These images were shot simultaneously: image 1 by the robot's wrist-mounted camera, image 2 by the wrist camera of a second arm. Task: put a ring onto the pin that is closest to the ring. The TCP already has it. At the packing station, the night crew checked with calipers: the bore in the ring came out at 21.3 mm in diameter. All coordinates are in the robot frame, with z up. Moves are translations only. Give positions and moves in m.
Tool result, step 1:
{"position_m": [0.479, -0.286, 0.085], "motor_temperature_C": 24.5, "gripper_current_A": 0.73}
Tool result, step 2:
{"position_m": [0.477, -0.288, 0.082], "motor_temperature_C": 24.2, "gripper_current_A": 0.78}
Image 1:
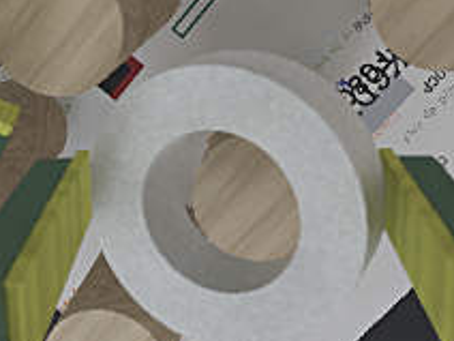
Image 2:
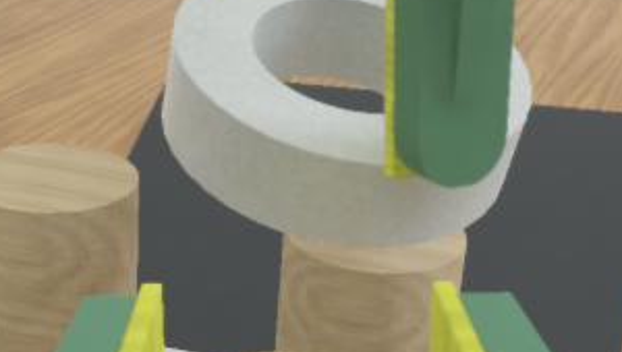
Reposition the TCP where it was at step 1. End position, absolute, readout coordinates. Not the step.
[0.479, -0.286, 0.085]
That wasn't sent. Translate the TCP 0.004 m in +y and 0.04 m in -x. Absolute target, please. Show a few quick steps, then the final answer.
Now at [0.477, -0.288, 0.082]
Move by [-0.040, 0.004, 0.000]
x: 0.477 - 0.040 = 0.437
y: -0.288 + 0.004 = -0.284
z: 0.082 + 0.000 = 0.082
=> [0.437, -0.284, 0.082]
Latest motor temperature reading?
24.2 C
